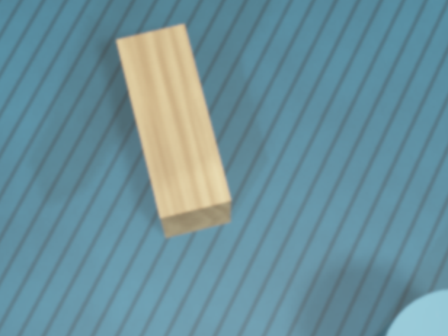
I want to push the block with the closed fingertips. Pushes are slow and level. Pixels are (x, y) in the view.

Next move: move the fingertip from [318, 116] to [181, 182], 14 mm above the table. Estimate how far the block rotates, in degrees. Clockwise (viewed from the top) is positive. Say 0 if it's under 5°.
37

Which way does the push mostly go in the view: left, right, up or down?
left
